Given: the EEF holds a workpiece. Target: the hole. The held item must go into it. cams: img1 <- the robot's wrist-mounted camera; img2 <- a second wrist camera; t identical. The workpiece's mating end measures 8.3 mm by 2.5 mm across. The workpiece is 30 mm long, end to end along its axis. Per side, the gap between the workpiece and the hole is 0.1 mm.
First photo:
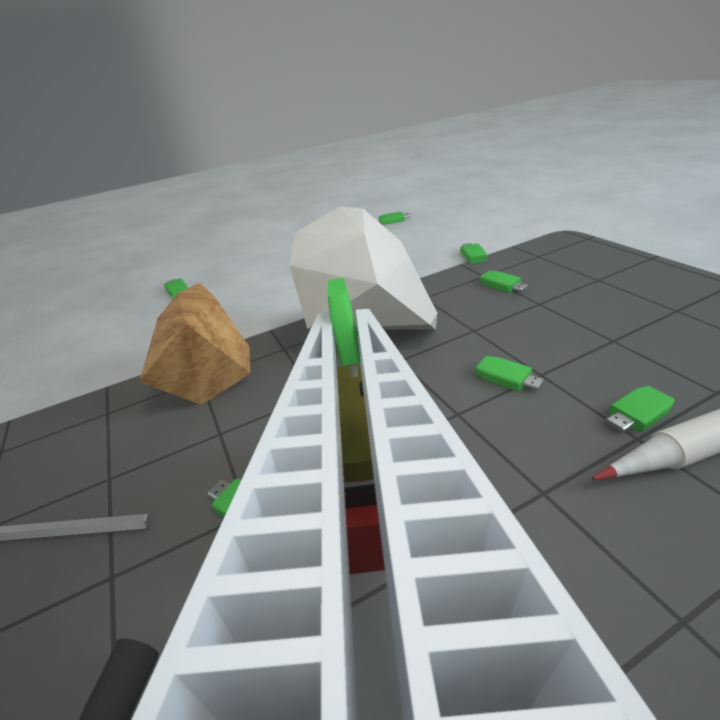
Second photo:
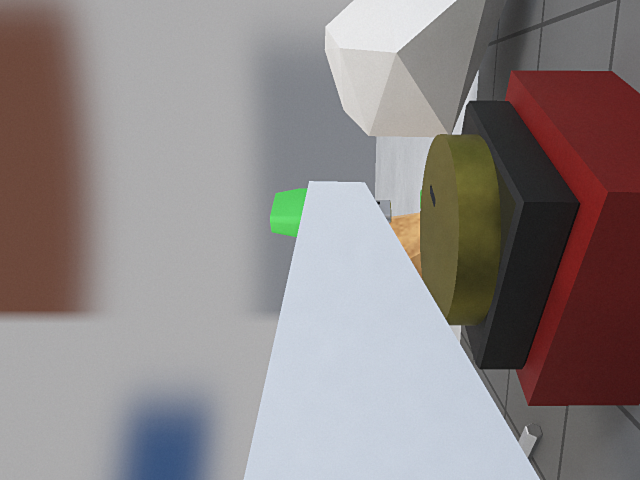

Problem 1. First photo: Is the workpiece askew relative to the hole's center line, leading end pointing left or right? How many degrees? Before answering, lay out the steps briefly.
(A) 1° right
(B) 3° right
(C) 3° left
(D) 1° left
Leading end at (353, 370)
20 mm back along its center line: (342, 317)
If it were straight, that would be at (345, 318)
The difference has a component of 3.4 px left
At about 3.34 px/mm, that's 3.4 / 3.34 = 1.0 mm
Its rear end leans asin(1.0 / 20) = 3° that way, so its leading end points right
=> B

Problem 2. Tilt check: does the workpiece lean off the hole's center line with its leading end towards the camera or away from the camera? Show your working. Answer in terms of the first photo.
If it were straight, the workpiece would be seen about 53° from end-on
It's seen about 56° from end-on
Its rear end leans 56 - 53 = 3° away from the camera, so its leading end points towards the camera
=> Towards

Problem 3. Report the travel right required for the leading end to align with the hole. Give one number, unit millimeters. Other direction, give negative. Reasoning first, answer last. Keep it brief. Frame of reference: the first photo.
Leading end at (353, 370), hole at (363, 388)
Gap along the axis ≈ 10.8 mm
Pushed straight in, it lands at (357, 395)
Its miss has a component of 7.4 px left
Scale that way ≈ 2.92 px/mm
Offset = 7.4 / 2.92 = 2.5 mm
=> +2.5

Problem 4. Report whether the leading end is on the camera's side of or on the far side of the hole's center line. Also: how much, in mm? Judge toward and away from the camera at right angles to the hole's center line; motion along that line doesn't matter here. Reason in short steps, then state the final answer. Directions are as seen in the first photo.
The first photo: leading end at (353, 370), hole at (363, 388)
The second photo: leading end at (391, 211), hole at (432, 195)
Let g be the gap along the axis, d the offset away from the first photo's camera, and s the offset to the right in the first photo
s ≈ -2.5 mm
In the first photo it looks 6.1 mm out along the axis: 0.77 g + 0.64 d + 0.01 s = 6.1
In the second photo it looks 10.3 mm out along the axis: 0.98 g + 0.16 d - 0.1 s = 10.3
Solving: g = 10.8 mm, d = -3.4 mm
=> 3.4 mm to the camera's side
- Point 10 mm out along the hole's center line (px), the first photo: (360, 365)
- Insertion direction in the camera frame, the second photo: [1.00, 0.00, 0.01]
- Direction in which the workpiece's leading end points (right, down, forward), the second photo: [1.00, -0.01, -0.06]
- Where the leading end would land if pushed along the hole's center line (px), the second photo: (433, 211)

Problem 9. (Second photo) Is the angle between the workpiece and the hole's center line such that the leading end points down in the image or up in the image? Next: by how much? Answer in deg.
1° up

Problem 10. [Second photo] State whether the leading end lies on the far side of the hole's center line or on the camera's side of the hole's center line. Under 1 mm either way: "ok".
Camera's side

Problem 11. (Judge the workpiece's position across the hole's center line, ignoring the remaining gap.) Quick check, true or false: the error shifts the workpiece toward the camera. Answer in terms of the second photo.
True
